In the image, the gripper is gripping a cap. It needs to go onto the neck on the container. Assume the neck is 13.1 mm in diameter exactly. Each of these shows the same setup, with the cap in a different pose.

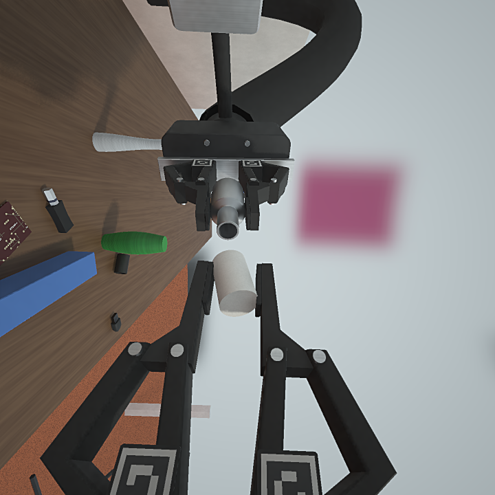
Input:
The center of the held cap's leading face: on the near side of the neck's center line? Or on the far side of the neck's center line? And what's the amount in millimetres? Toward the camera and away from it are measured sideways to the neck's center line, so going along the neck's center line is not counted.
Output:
5 mm to the far side
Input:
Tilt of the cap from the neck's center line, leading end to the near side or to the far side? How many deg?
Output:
2° to the near side
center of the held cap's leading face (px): [228, 262]
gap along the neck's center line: 22 mm

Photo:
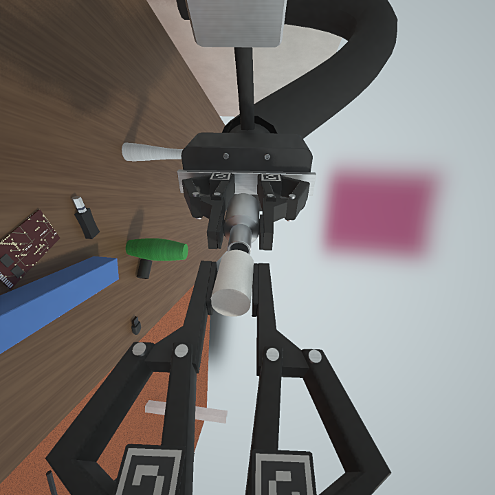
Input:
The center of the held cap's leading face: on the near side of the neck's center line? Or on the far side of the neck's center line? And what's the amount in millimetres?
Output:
0 mm
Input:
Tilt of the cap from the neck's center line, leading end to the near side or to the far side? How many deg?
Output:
0°
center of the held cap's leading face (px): [237, 263]
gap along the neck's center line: 11 mm

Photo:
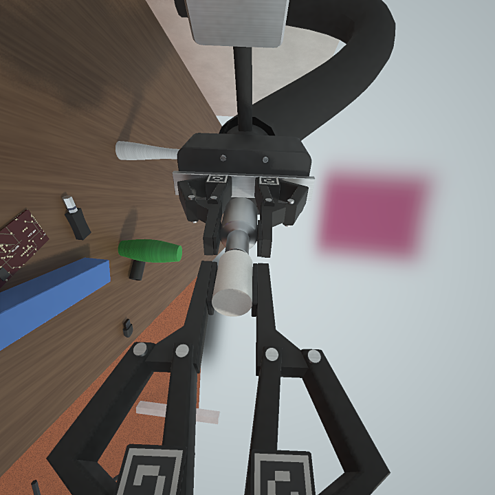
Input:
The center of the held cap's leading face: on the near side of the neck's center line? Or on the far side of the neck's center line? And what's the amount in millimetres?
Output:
0 mm
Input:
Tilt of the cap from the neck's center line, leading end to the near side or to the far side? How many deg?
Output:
0°
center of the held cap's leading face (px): [235, 263]
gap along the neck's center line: 4 mm

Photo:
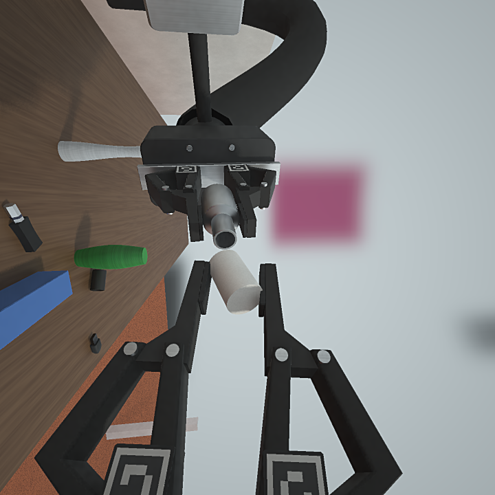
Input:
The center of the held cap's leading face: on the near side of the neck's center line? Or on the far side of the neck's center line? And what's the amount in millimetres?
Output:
6 mm to the far side
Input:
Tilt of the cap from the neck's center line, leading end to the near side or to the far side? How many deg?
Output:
2° to the near side
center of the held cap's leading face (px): [224, 263]
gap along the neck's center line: 12 mm

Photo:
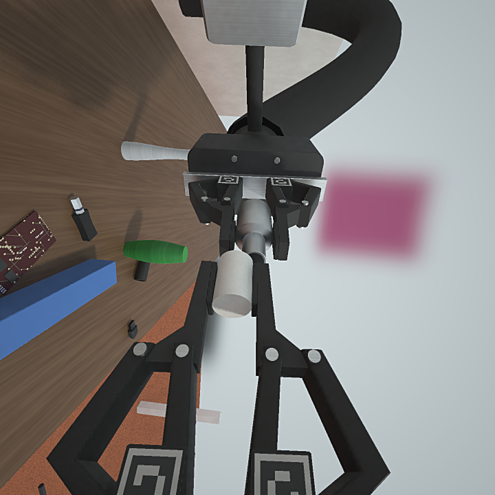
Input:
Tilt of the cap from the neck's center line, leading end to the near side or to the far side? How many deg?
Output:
6° to the near side
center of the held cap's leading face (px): [236, 262]
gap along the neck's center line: 1 mm

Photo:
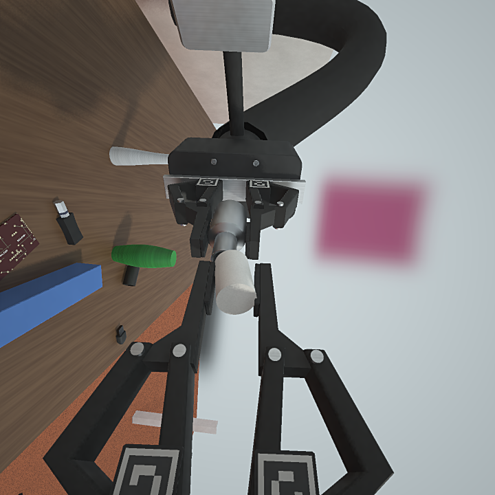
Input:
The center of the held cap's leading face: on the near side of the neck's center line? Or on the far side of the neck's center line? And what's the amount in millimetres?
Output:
0 mm
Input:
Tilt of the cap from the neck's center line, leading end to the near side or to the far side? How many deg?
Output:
5° to the far side
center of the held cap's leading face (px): [231, 263]
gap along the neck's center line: 2 mm
